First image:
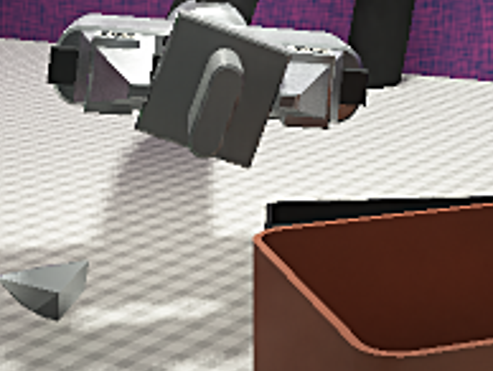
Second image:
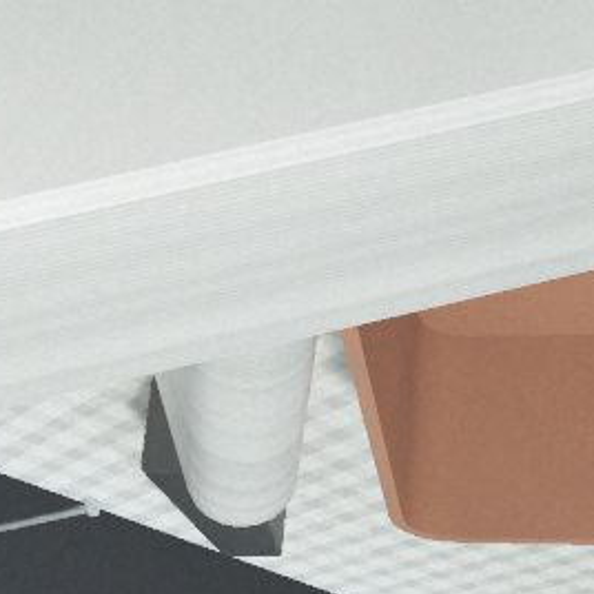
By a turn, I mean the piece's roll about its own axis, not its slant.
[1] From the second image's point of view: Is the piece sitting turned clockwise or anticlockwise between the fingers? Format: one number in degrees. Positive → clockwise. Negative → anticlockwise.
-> -15
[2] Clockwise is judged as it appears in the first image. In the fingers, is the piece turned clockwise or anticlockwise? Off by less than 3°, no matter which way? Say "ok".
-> Clockwise
